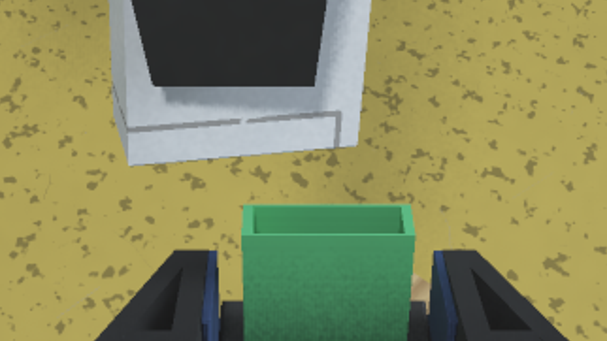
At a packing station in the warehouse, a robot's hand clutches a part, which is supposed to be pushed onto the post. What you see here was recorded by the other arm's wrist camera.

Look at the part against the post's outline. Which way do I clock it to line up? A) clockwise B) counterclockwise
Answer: A
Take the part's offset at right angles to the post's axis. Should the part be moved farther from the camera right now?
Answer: No
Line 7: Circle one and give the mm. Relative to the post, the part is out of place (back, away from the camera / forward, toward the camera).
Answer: Back, away from the camera, 0.9 mm
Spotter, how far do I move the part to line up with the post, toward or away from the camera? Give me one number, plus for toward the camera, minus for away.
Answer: +0.9 mm
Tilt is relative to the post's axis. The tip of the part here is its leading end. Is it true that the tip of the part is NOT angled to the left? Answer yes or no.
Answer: no
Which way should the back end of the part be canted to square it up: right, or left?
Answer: It should be canted left.
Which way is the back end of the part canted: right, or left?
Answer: It's canted right.
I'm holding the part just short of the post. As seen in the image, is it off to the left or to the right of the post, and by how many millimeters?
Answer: To the left, 11.3 mm
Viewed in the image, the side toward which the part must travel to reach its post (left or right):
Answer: Right
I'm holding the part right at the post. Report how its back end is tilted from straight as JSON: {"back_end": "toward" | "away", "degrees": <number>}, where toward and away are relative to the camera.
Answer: {"back_end": "away", "degrees": 2}
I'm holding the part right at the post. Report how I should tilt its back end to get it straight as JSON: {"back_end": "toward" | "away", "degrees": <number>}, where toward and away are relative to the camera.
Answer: {"back_end": "toward", "degrees": 2}
